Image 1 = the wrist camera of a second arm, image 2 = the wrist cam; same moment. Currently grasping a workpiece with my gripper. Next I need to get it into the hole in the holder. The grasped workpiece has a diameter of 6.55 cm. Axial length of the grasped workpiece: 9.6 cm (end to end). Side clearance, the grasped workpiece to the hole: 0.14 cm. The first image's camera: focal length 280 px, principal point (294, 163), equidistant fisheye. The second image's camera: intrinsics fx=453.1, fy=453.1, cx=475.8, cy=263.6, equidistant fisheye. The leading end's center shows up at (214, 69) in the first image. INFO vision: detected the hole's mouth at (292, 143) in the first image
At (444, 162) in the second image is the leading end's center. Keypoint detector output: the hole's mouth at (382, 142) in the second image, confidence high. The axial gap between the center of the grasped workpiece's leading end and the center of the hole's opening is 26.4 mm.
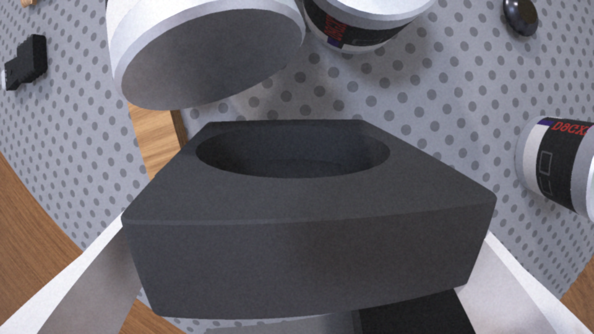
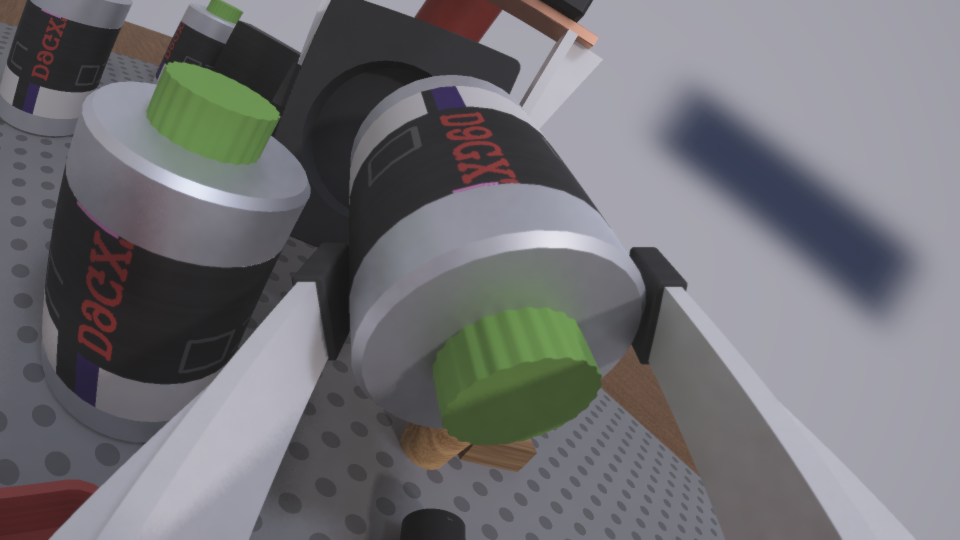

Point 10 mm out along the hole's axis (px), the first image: (293, 115)
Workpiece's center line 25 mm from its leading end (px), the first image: (197, 13)
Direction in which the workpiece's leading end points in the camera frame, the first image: [0.35, 0.94, -0.04]
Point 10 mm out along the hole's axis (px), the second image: (378, 142)
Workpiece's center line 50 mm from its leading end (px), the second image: (475, 255)
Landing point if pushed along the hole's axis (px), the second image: (444, 160)
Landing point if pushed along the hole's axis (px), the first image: (217, 147)
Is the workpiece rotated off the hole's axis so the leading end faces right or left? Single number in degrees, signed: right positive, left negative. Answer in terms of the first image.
18
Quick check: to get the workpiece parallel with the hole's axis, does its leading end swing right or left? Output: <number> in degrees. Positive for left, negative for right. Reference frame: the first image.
18
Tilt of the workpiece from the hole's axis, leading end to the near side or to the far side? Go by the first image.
Near side
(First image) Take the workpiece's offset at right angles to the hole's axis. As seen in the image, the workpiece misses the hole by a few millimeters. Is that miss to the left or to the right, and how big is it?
To the left, 26.4 mm
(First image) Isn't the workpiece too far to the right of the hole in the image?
No
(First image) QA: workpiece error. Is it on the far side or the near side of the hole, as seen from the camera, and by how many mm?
Near side, 1.8 mm
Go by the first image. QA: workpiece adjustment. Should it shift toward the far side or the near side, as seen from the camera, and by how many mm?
Far side, 1.8 mm
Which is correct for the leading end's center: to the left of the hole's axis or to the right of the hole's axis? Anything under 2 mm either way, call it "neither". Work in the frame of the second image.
Right
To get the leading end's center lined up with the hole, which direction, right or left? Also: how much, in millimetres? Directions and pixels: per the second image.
Left, 25.2 mm
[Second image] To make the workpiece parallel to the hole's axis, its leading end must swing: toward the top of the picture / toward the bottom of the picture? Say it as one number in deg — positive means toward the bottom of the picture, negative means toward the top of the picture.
28
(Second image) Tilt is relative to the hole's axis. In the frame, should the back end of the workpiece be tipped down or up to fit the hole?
up
